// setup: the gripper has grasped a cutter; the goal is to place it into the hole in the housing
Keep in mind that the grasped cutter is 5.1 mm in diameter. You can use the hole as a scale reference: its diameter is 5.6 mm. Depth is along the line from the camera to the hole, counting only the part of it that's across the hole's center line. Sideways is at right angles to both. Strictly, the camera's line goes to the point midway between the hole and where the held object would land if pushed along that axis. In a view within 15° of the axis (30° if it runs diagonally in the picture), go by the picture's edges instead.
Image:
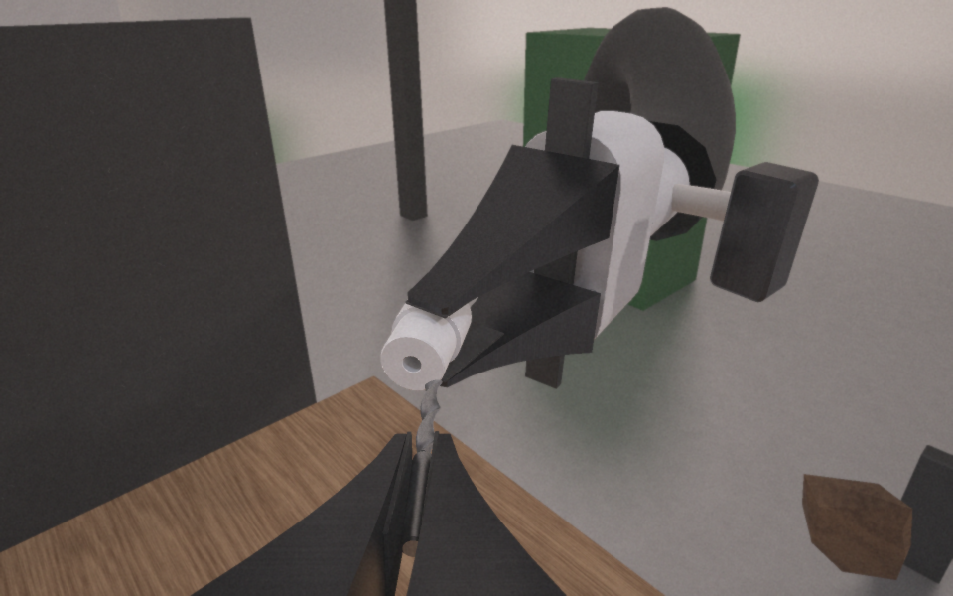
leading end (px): x=433, y=384
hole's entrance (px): x=411, y=364
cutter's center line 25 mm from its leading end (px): x=426, y=442
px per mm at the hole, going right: 3.5
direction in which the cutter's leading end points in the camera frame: [0.00, -0.41, 0.91]
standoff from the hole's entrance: 0.96 cm
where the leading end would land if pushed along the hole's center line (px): x=442, y=364
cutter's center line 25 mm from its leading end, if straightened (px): x=405, y=446
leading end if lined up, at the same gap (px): x=401, y=383
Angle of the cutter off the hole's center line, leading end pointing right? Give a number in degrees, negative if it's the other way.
-9
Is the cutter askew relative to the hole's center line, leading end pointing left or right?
left
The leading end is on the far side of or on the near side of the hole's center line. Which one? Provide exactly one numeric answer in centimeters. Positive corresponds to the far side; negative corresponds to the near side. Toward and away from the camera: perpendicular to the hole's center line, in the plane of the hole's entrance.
-0.47
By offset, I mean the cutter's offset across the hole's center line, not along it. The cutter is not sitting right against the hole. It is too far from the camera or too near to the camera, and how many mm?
Too near to the camera, by 4.7 mm.
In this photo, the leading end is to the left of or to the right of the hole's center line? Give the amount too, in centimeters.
0.78 cm right
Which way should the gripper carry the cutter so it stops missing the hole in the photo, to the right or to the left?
It should carry it to the left.
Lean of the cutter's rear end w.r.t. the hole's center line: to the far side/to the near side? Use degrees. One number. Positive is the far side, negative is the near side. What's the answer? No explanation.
-8
